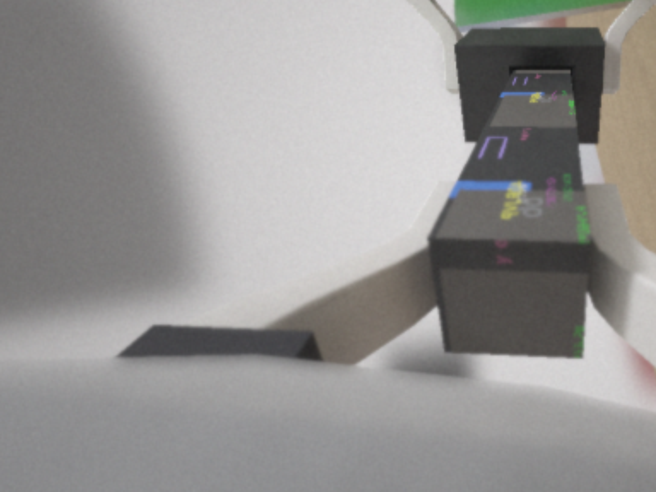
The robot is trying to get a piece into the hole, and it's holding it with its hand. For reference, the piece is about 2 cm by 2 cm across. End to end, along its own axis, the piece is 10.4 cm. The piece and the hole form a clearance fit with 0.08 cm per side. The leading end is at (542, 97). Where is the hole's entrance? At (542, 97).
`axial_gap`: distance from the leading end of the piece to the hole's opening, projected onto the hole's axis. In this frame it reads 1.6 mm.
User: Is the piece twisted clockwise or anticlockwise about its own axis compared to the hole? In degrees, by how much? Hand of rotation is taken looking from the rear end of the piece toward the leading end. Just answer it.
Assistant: 0°
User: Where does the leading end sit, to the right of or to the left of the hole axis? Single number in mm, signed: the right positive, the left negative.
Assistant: -0.1
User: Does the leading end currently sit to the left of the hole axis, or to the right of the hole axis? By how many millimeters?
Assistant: Left, 0.1 mm
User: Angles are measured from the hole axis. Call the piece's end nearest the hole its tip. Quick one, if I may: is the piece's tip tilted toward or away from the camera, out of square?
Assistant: Away
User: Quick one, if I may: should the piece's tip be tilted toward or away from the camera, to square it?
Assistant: Toward
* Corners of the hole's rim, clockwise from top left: (512, 68), (572, 68), (570, 125), (514, 124)
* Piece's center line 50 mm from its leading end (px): (534, 149)
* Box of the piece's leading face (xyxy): [513, 70, 570, 124]
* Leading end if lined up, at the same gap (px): (542, 99)
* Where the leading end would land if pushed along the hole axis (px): (542, 96)
